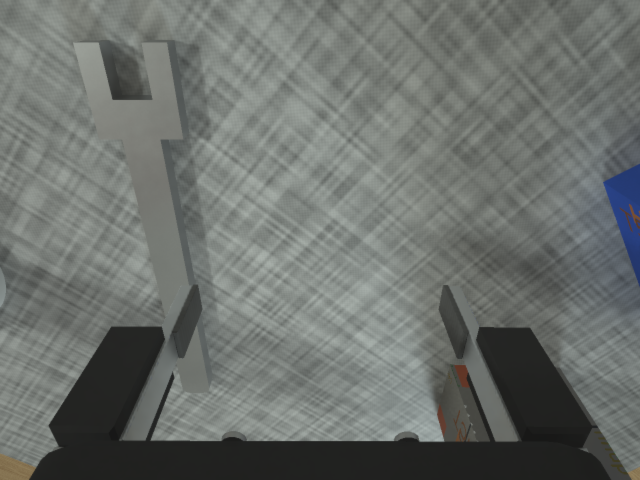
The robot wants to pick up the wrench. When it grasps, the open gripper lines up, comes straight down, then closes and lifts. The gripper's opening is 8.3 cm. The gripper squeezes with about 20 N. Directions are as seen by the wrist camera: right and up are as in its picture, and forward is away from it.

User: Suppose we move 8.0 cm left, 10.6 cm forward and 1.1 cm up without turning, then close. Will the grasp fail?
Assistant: No.

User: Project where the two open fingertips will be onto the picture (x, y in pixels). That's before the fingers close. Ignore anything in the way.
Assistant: [117, 254] and [255, 255]

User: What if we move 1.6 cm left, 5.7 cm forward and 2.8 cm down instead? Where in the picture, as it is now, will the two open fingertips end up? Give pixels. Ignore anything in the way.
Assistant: [200, 339] and [372, 339]

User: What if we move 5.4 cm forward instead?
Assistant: [232, 281] and [407, 281]

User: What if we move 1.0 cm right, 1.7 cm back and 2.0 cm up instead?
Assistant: [217, 237] and [488, 238]

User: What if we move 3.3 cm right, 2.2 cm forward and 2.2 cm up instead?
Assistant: [300, 233] and [508, 233]

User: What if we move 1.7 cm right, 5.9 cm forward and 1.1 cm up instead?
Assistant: [270, 257] and [440, 257]

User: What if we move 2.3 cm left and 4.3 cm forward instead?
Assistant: [176, 283] and [361, 283]

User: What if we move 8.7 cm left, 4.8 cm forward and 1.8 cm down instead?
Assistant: [42, 321] and [221, 321]

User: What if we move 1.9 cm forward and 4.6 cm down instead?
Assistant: [214, 407] and [426, 408]
